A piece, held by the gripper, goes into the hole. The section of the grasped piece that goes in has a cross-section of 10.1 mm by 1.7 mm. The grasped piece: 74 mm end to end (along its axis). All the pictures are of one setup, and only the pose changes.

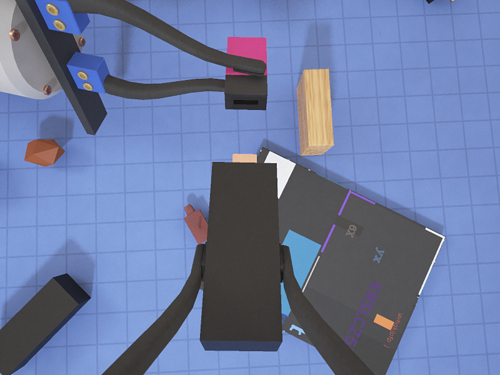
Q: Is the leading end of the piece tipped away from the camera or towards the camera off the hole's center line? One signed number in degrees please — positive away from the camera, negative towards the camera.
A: 0
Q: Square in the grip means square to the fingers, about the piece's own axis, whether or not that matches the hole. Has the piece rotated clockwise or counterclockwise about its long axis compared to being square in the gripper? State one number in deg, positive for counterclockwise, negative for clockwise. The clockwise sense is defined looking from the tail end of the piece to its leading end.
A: 0
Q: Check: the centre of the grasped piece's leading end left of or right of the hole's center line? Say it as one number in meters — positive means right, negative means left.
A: 0.0000
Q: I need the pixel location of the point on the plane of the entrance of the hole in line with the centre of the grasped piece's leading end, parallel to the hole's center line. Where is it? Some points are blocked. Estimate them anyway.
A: (245, 102)

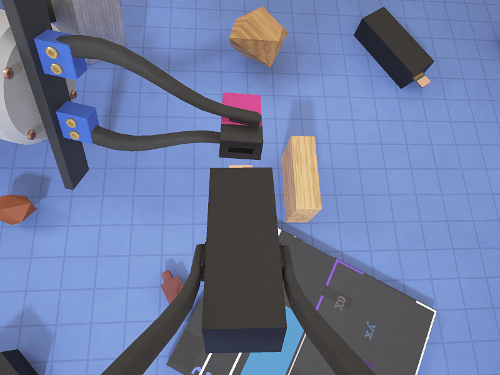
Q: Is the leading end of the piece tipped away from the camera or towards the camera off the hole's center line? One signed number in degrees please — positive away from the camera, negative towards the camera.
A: -3
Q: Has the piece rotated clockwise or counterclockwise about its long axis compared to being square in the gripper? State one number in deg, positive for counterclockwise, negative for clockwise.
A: 0
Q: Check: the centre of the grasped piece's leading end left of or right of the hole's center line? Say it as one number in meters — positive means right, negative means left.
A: 0.0000
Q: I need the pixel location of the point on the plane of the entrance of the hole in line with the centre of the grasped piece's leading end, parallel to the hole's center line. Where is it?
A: (240, 151)

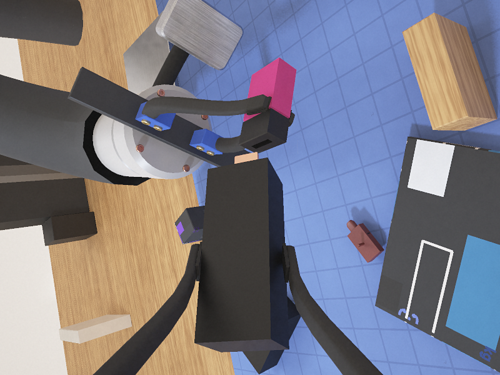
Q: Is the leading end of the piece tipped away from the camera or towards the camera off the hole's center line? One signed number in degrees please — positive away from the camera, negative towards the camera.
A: 10
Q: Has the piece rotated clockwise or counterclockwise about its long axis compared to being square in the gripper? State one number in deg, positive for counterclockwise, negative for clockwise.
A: 21
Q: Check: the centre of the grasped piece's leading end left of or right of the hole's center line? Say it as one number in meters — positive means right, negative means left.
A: -0.0055
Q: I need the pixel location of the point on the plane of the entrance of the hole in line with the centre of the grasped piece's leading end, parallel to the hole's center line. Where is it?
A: (249, 139)

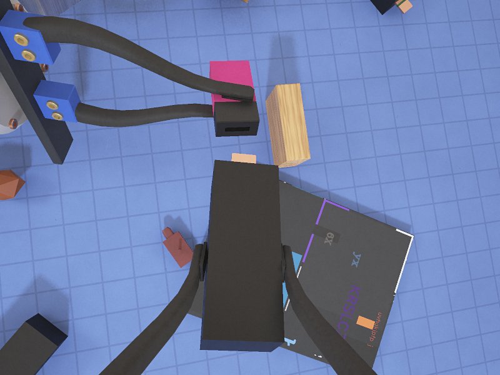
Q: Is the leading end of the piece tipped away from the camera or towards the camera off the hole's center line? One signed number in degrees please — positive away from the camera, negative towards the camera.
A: 1
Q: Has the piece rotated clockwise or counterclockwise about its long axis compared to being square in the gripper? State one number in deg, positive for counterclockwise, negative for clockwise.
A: -7
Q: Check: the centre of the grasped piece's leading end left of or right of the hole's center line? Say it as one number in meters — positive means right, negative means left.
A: 0.0011
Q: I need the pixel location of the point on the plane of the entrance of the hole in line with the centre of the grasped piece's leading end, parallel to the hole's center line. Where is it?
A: (238, 122)

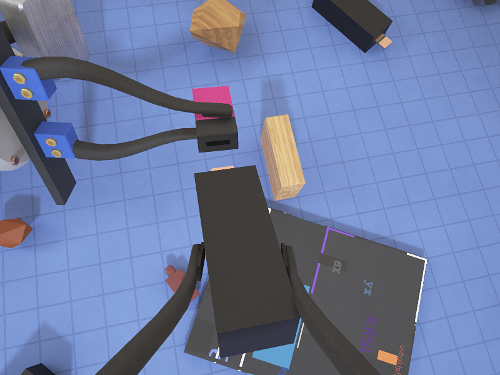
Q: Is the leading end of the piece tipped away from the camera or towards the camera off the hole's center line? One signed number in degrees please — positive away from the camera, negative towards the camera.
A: 0
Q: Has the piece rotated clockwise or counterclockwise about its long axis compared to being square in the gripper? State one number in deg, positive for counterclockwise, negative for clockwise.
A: 1
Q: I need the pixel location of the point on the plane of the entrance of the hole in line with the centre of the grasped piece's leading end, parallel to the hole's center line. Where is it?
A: (217, 138)

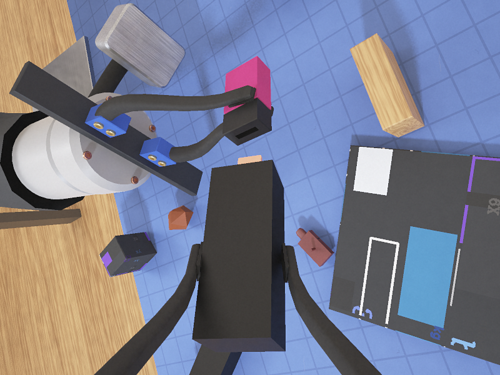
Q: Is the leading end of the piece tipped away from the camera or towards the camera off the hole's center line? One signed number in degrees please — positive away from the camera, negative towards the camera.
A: 2
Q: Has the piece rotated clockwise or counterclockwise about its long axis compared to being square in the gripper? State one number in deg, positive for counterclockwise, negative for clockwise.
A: 17
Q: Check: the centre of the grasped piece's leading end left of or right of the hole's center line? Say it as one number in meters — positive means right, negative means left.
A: 0.0015
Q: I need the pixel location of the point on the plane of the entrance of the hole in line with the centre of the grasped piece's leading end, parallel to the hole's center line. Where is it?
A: (250, 131)
